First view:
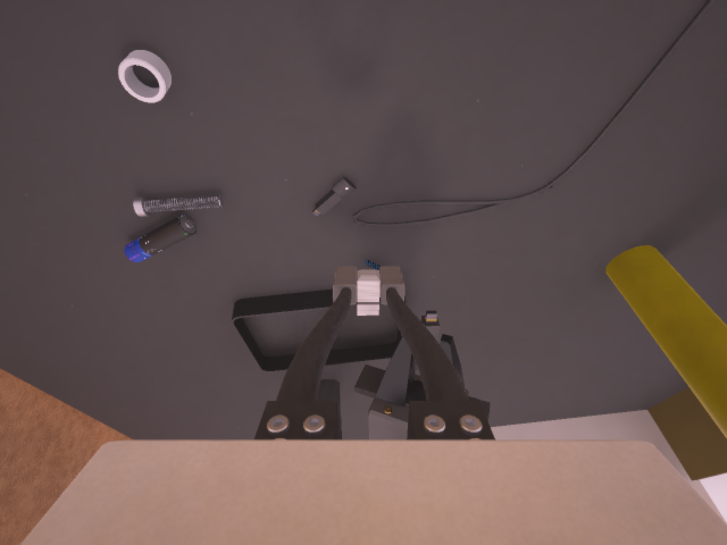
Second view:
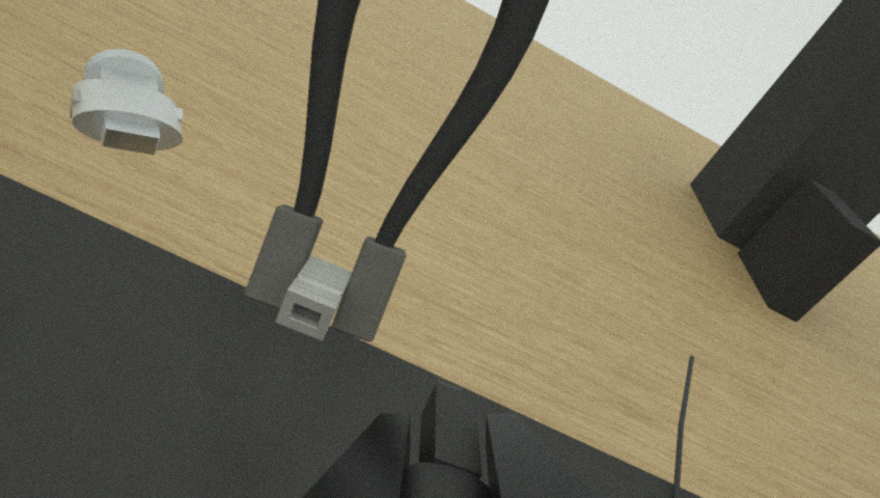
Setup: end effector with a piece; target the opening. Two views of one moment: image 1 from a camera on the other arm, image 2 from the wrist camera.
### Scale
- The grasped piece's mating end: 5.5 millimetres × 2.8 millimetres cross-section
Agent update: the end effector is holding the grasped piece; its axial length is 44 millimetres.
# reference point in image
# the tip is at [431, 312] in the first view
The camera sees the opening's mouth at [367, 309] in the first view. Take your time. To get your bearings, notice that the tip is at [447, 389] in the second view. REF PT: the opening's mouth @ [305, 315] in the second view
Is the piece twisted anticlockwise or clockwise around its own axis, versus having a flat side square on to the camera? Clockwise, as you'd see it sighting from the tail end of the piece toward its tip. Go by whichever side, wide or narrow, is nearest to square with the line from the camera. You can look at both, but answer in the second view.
clockwise
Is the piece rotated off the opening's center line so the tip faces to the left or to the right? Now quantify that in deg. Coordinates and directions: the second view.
left, 1°
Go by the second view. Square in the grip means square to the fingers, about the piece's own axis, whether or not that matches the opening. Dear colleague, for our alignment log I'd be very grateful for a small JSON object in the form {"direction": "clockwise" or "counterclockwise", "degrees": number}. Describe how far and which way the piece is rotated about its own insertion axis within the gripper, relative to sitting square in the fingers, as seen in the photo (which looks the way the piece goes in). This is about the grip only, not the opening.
{"direction": "clockwise", "degrees": 23}
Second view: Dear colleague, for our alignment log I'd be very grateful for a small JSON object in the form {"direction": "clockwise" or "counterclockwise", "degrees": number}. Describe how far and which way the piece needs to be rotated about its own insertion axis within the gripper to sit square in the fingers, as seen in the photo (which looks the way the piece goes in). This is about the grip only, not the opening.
{"direction": "counterclockwise", "degrees": 23}
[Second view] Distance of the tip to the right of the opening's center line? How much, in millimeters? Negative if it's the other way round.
33.4
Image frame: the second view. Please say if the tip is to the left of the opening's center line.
no
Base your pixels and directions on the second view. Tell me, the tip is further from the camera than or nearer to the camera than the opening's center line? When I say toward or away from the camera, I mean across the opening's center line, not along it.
further
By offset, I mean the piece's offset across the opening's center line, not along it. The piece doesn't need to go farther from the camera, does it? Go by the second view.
No, it doesn't.
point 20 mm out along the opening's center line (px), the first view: [367, 336]
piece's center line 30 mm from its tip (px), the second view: [449, 483]
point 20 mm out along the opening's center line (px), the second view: [279, 361]
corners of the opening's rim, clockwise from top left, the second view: [294, 303], [321, 314], [316, 328], [288, 317]
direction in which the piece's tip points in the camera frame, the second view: [0.00, -0.31, 0.95]
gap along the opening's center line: 3.9 mm
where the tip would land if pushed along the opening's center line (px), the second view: [448, 380]
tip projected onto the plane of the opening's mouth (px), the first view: [432, 306]
